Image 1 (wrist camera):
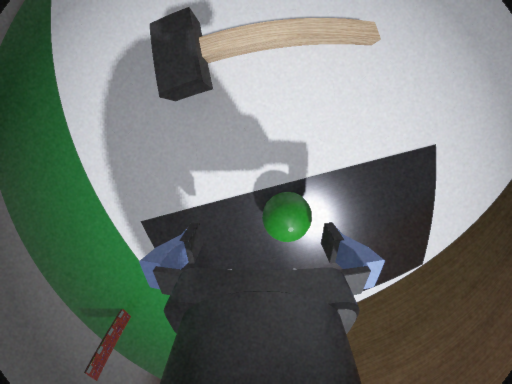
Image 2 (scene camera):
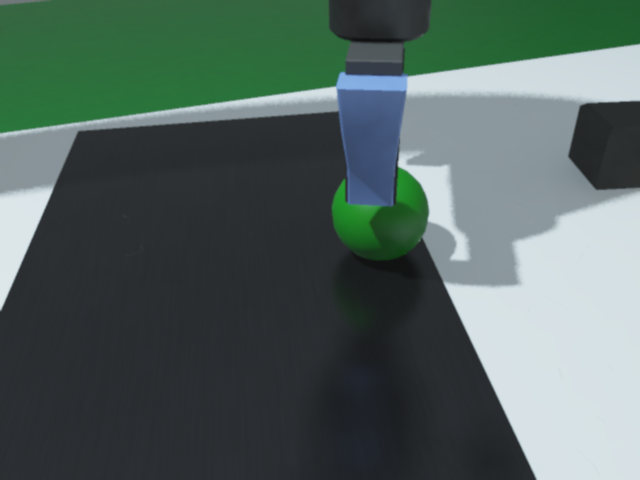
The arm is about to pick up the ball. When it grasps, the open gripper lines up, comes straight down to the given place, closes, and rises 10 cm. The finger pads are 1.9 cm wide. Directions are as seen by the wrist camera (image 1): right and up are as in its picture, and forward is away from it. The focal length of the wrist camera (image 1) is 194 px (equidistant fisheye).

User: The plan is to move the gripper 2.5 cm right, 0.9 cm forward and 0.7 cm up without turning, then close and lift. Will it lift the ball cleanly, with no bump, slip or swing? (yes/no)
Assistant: no

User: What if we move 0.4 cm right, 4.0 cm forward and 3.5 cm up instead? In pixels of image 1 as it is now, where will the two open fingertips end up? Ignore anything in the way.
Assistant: [215, 193] and [314, 193]

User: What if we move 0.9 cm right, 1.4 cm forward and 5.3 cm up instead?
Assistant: [214, 174] and [327, 174]

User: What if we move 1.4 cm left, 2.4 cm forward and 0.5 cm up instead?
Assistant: [194, 223] and [300, 223]

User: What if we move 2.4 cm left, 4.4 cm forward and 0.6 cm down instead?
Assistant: [192, 230] and [287, 231]

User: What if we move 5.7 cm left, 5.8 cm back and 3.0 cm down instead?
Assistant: [115, 282] and [257, 302]

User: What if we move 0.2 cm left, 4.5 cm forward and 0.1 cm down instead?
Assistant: [210, 226] and [306, 226]

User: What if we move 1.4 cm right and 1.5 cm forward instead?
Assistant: [219, 231] and [329, 229]

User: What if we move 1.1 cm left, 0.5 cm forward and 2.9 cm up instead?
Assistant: [191, 200] and [309, 200]
